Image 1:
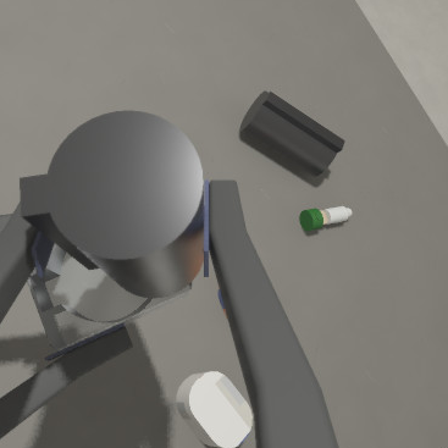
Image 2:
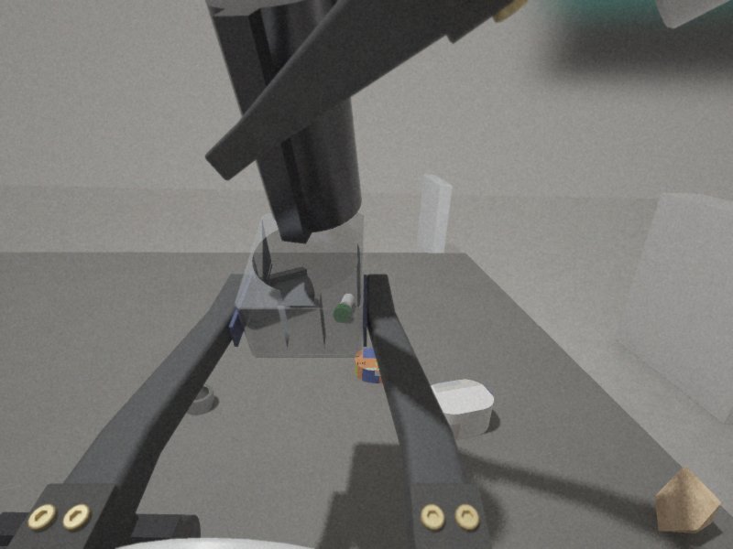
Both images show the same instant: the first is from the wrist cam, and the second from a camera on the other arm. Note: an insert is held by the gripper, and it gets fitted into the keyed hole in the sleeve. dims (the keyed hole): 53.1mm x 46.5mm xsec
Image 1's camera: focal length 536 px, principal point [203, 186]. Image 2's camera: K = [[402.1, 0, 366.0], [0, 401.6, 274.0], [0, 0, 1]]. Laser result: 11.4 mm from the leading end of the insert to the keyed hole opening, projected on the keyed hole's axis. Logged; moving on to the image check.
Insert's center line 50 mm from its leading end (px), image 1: [139, 213]
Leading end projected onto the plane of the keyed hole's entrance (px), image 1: [155, 250]
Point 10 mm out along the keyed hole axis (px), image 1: [100, 261]
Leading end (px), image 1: [154, 246]
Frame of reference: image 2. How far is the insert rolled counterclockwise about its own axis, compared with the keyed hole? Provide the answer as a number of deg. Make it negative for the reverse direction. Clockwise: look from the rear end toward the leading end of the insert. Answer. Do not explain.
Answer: -15.4
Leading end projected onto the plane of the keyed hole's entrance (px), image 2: [318, 223]
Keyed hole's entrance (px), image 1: [103, 264]
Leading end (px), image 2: [316, 203]
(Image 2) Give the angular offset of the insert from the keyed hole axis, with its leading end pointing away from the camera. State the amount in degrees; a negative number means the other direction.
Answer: 1.3
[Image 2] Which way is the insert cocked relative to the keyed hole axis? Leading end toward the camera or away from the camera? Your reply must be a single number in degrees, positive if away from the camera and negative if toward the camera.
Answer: 1.3
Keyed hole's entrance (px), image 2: [306, 254]
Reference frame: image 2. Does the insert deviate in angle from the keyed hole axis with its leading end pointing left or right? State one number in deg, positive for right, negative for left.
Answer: 4.9
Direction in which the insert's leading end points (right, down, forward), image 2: [0.08, 0.69, 0.72]
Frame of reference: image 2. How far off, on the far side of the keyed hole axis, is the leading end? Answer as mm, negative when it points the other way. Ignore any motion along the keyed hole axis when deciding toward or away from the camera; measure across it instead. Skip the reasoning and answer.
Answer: 21
